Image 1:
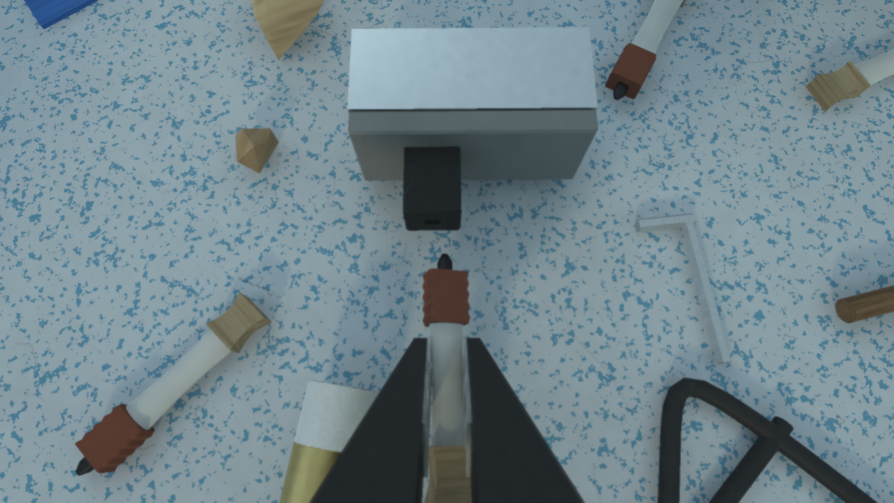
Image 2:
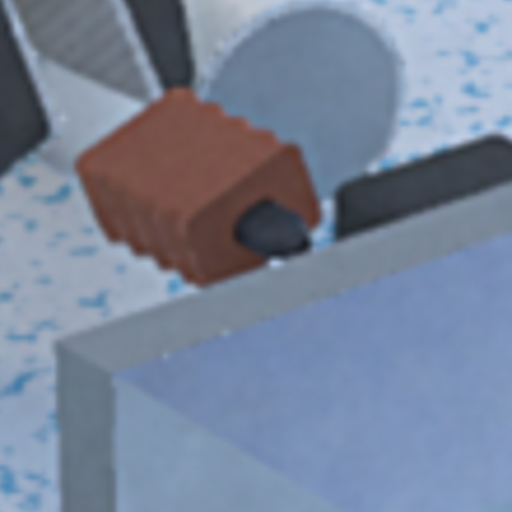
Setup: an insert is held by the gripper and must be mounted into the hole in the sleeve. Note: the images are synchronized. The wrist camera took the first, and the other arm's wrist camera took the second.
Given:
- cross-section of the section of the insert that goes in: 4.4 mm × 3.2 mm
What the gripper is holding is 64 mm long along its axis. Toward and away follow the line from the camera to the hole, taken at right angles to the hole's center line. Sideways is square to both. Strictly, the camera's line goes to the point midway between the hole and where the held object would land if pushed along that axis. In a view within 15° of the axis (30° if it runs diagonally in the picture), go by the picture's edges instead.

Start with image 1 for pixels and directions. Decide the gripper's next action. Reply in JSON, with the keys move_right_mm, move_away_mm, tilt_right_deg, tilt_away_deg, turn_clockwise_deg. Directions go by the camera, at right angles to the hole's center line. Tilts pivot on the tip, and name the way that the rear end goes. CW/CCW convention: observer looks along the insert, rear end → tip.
{"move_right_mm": -3.4, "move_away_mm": -2.3, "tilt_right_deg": -1, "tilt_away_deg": 1, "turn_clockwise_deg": -20}
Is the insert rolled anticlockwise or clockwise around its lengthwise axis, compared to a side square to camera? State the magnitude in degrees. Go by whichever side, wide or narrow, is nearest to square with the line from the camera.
Can't tell exactly from this view: somewhere between 37 deg clockwise and 6 deg clockwise. A closer look or another angle would help.
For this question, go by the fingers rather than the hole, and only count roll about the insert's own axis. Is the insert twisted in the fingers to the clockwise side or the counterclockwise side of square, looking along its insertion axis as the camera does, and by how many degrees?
the clockwise side, 20 degrees
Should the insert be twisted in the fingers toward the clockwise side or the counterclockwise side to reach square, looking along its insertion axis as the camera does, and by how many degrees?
the counterclockwise side, 20 degrees
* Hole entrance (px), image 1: (432, 222)
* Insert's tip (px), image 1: (444, 254)
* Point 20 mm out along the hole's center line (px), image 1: (432, 290)
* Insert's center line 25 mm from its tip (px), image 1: (446, 342)
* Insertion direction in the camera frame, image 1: [-0.01, -0.95, 0.31]
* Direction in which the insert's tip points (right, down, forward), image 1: [-0.02, -0.95, 0.32]
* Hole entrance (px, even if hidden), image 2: (416, 247)
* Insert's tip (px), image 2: (304, 248)
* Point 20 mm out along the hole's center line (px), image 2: (248, 161)
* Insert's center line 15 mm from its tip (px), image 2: (180, 182)
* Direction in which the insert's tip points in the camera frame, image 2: [0.75, 0.31, -0.58]
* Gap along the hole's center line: 8.9 mm
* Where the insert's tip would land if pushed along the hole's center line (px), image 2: (380, 288)
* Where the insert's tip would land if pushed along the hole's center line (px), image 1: (444, 224)
